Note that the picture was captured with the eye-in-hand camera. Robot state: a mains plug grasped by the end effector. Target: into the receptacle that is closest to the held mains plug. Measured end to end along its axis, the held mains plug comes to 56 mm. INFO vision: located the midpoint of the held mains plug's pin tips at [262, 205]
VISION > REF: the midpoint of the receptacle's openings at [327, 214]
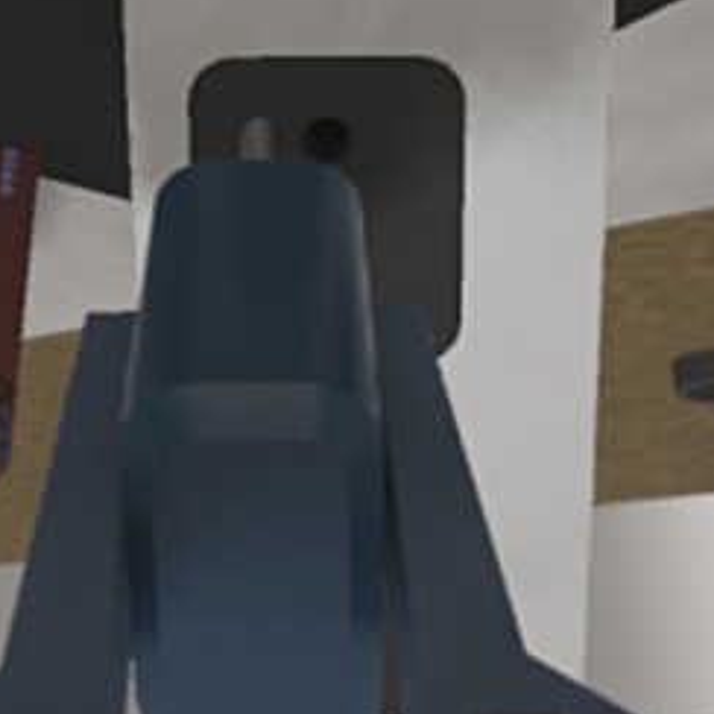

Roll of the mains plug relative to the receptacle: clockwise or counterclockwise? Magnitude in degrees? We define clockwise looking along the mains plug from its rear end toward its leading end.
0 degrees
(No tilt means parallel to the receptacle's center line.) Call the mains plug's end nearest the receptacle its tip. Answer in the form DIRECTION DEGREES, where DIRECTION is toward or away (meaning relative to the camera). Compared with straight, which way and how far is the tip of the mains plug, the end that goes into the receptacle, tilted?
toward 5
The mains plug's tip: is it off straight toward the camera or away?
Toward, by 5°.
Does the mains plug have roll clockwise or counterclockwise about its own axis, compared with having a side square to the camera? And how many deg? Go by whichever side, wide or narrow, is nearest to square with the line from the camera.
counterclockwise, 3 degrees
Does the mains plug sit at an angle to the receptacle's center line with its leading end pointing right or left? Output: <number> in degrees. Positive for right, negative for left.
0
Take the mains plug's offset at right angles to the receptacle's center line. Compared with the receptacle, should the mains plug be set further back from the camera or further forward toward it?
Further back
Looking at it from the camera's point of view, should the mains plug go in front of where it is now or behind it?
behind
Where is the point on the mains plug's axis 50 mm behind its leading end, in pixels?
[255, 547]
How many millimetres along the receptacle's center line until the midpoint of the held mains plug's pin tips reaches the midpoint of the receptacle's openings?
5 mm
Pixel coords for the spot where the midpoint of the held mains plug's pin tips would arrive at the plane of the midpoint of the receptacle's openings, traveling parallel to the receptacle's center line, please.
[263, 183]
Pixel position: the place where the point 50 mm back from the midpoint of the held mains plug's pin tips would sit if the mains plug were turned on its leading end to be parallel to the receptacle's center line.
[249, 500]
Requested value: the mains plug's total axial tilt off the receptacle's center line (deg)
5 degrees
